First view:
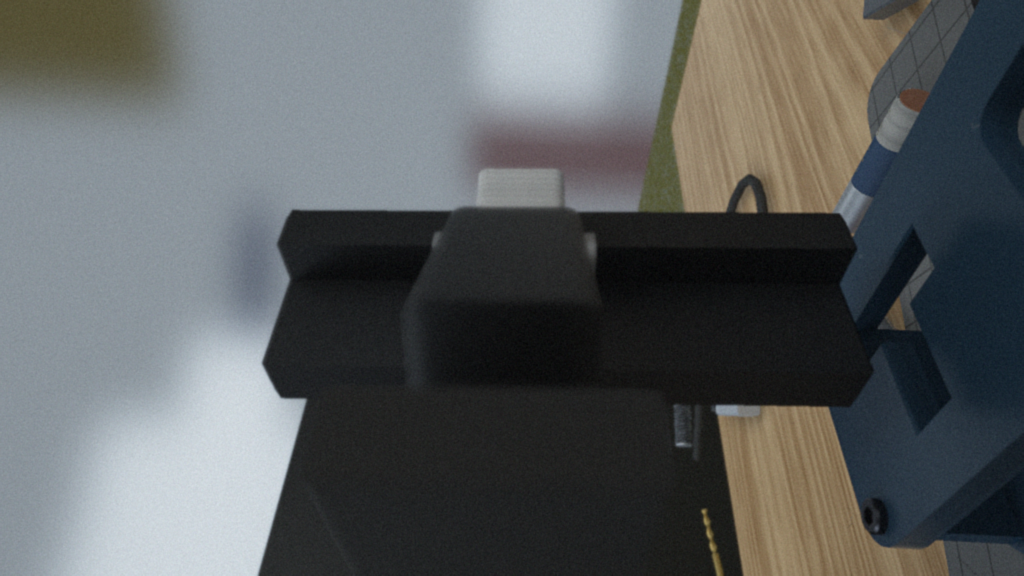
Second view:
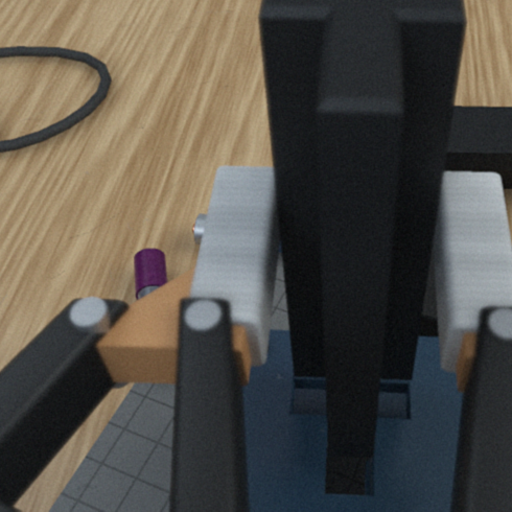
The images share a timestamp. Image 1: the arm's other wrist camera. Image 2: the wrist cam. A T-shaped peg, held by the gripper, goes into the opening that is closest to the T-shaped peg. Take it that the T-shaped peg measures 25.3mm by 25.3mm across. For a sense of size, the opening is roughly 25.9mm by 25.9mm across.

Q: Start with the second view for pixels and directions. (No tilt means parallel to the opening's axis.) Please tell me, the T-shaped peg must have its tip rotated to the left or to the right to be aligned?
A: To the left.
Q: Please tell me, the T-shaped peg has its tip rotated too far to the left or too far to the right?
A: Too far to the right.
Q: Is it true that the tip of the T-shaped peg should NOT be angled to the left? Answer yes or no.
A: no
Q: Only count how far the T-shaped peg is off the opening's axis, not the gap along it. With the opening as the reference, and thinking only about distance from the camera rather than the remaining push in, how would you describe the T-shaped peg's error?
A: Further from the camera than the target
